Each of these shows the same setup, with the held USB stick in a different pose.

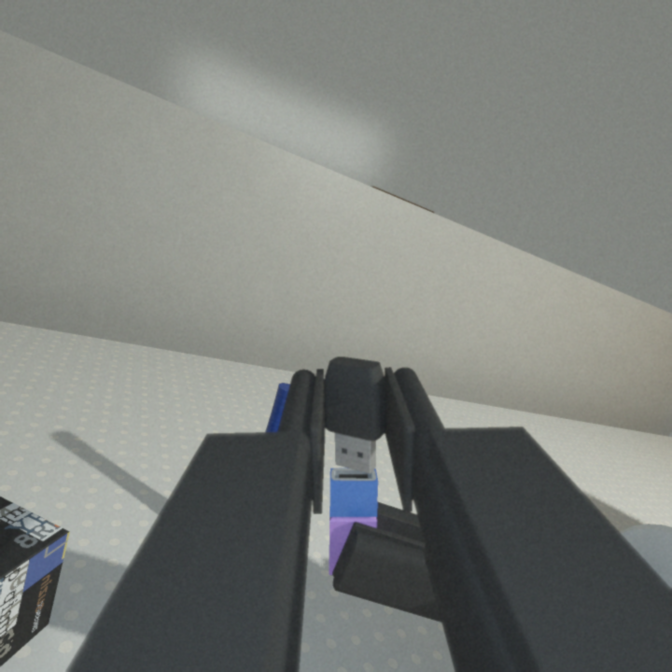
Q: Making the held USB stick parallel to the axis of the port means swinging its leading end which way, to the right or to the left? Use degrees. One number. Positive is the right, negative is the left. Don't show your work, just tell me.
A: -2

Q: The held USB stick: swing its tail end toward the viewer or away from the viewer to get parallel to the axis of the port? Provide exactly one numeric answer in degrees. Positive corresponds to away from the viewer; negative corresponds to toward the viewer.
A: 1

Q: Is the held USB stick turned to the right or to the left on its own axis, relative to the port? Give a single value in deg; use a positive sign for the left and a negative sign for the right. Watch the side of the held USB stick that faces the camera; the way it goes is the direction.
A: 28

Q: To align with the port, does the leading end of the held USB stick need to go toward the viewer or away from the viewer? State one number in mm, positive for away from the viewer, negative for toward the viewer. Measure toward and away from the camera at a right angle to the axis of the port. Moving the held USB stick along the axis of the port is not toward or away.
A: 7.1

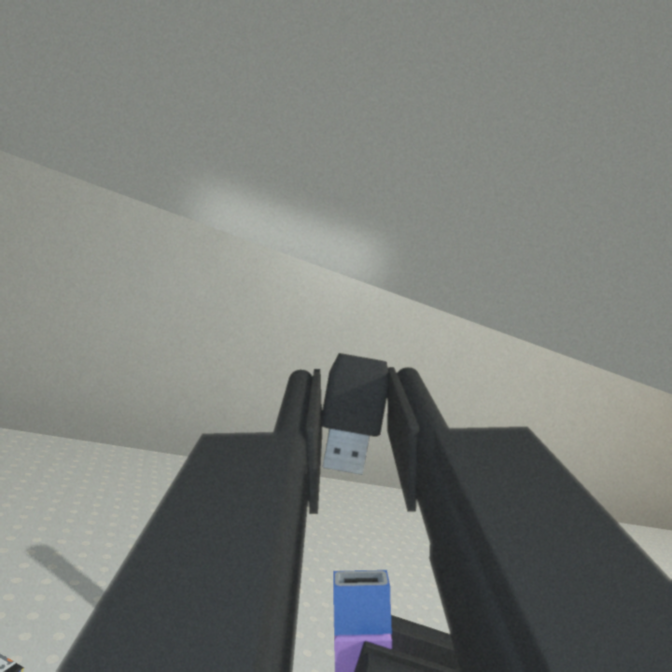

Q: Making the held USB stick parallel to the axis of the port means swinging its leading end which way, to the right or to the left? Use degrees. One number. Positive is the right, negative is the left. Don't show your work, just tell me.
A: 11

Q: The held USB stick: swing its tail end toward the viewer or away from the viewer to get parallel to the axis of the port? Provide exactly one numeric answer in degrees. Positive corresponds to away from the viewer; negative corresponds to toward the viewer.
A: 0

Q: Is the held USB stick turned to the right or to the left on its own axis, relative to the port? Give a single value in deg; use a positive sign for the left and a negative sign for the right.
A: 0

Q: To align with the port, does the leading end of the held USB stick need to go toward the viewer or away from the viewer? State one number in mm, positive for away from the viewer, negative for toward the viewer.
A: -7.8

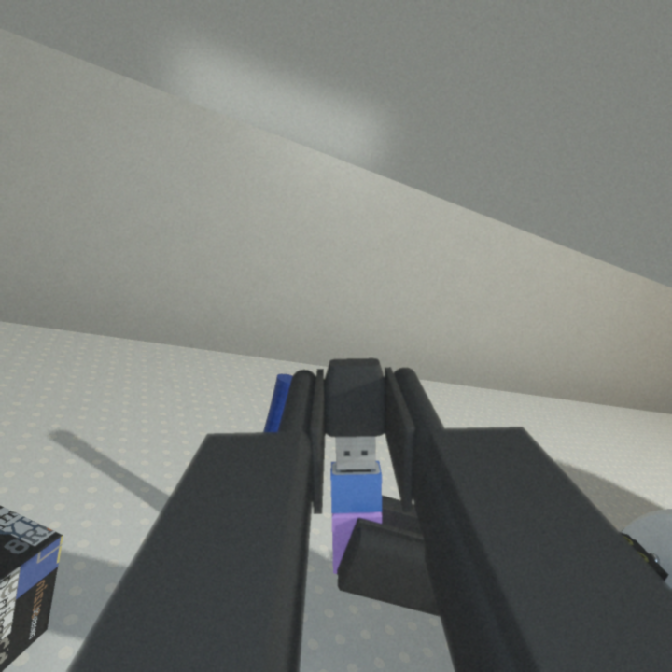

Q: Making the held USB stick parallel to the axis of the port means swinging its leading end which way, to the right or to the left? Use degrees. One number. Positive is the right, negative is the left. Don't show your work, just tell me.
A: 0

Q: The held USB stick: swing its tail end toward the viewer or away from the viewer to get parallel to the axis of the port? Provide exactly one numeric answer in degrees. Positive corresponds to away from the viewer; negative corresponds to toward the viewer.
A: 0

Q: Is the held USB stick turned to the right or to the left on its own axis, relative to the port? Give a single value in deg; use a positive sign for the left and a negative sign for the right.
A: 0

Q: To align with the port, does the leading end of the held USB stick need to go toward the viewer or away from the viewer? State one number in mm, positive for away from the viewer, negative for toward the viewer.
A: 0.0

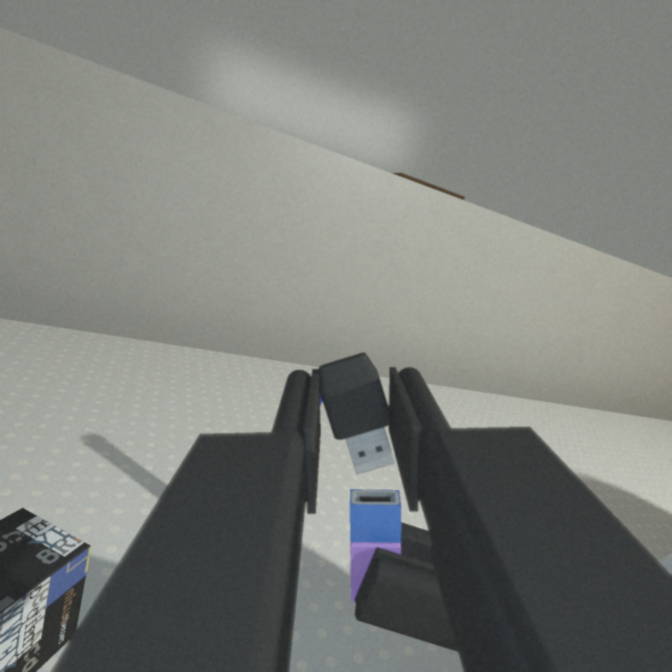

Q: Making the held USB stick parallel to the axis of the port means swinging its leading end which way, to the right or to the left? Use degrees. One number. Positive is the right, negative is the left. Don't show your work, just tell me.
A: -17

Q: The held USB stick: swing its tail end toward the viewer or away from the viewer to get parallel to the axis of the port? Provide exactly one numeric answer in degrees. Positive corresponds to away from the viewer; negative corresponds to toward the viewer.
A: -8

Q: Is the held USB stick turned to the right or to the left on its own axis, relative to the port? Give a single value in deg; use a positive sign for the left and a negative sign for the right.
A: -4

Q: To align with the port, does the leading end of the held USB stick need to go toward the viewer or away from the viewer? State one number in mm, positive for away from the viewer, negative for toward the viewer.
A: 0.0

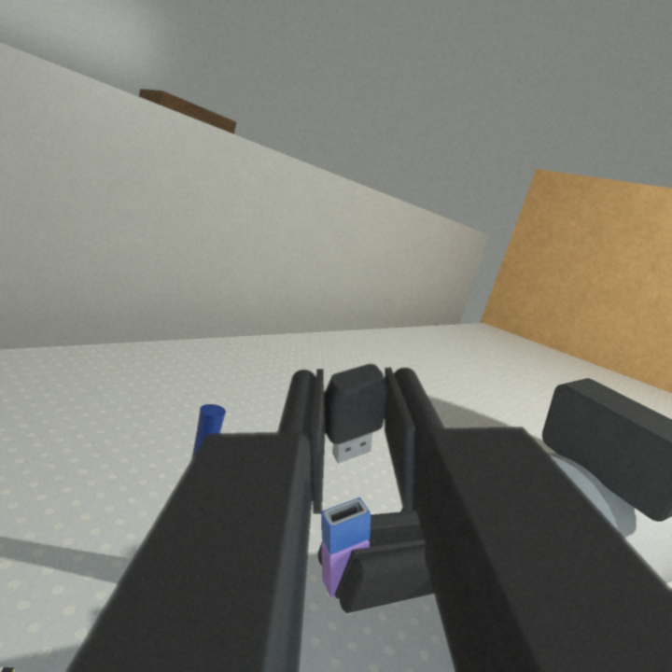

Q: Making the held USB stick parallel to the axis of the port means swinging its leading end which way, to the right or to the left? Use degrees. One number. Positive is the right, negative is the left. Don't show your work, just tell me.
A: 2

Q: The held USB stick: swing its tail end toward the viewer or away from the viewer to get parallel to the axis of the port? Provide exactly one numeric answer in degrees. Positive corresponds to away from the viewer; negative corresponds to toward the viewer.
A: 12

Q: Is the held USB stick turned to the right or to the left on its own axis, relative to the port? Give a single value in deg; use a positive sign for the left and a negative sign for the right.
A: 0

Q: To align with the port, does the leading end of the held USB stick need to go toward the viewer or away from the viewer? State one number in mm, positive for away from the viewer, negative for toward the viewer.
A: -0.5

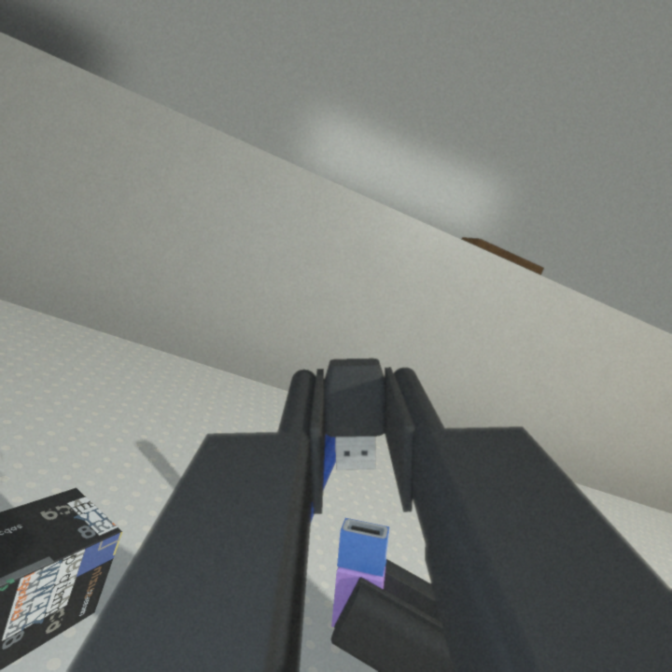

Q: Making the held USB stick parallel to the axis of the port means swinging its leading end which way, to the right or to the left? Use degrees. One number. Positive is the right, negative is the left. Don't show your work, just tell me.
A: -5

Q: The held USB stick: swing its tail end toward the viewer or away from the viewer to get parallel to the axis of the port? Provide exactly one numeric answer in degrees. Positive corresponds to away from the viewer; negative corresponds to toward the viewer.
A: 7

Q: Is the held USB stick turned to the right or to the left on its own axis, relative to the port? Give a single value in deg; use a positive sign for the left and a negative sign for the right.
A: -14

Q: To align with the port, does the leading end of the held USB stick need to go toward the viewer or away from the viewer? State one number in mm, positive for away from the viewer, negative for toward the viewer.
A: 7.6

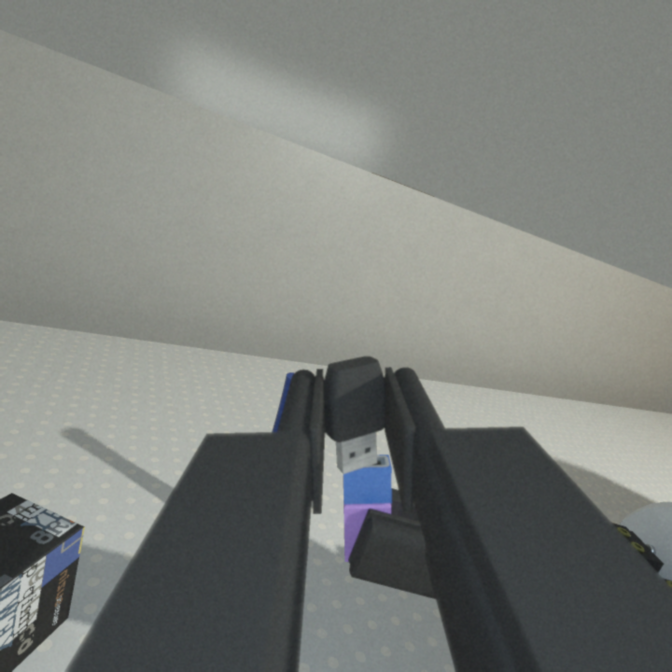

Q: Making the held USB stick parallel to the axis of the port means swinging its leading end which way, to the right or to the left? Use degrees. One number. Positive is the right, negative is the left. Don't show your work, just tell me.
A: -1

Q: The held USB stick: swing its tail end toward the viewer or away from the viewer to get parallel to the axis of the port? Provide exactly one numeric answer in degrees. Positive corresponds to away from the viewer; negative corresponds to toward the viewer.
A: 2

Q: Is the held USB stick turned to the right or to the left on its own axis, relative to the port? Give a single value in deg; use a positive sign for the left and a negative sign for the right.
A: -26

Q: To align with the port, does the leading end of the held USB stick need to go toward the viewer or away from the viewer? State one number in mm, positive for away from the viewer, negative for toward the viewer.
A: 6.7

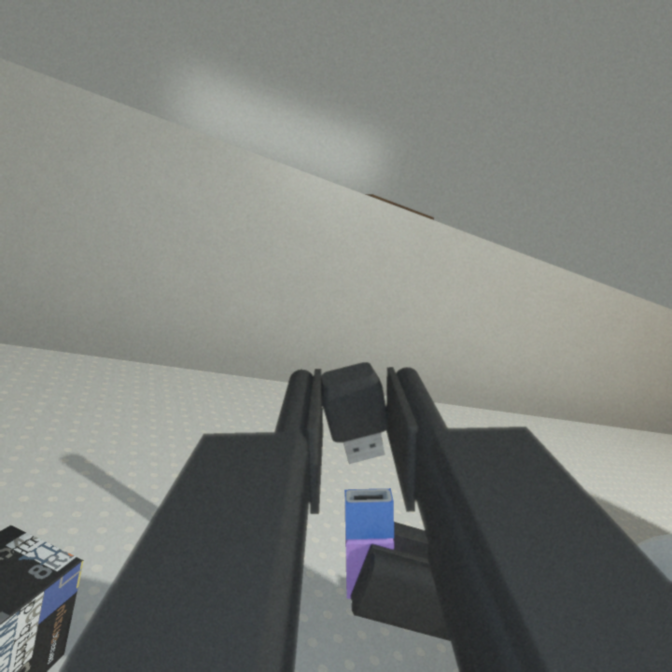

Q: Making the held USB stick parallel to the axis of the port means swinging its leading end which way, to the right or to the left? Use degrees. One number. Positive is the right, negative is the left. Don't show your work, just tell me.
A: -9

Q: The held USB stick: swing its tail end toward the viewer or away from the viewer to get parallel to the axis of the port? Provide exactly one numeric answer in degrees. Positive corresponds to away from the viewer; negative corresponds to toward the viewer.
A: 21

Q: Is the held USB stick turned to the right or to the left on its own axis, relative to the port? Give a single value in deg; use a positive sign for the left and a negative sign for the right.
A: -6

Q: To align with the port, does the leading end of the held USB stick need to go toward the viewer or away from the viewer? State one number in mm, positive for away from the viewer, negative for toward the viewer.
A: -2.0
